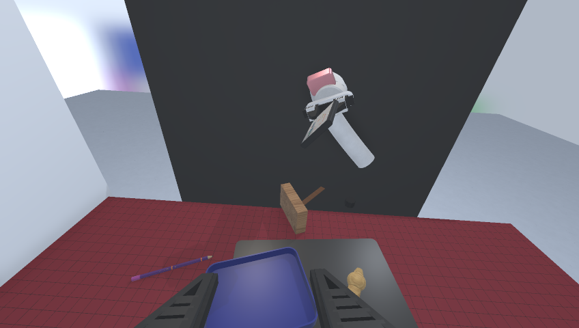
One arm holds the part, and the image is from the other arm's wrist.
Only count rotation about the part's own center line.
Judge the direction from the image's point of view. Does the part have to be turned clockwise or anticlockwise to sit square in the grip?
Clockwise

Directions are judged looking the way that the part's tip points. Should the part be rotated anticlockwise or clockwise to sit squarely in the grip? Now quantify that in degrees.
Anticlockwise, 28°
